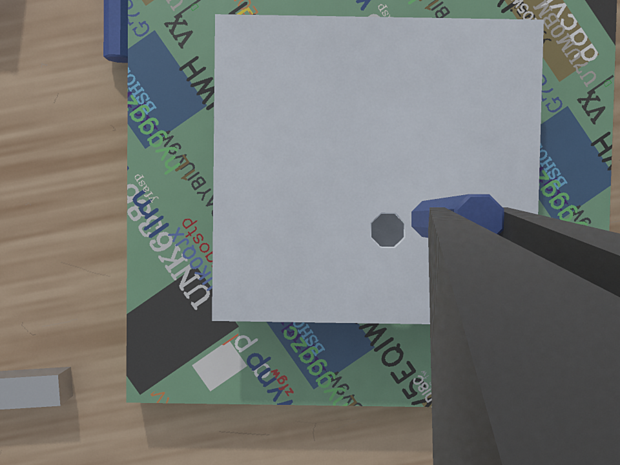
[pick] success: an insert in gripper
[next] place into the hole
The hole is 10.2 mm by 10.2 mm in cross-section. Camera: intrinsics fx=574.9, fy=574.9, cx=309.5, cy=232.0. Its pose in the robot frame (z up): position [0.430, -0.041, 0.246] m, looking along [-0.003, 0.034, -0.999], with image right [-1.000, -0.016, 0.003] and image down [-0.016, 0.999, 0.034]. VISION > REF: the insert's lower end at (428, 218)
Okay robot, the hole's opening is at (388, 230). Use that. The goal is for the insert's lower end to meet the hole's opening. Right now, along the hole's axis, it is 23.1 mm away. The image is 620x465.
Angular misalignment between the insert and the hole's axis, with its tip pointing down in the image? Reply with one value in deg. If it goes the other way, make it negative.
0.5
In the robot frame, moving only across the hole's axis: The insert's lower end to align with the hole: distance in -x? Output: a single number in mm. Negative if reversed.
-7.7
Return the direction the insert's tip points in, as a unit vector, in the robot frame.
[0.01, 0.01, -1.00]
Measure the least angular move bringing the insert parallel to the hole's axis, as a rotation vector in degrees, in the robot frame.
[-1, 0, 0]
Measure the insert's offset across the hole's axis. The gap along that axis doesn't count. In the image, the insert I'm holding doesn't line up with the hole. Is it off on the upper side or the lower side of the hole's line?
upper
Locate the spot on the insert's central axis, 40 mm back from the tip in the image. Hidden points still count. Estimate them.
(472, 219)
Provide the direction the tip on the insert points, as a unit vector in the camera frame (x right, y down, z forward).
[-0.01, -0.02, 1.00]
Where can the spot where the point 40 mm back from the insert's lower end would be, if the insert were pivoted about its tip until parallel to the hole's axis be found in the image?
(471, 221)
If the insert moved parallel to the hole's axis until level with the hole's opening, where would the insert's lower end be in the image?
(413, 218)
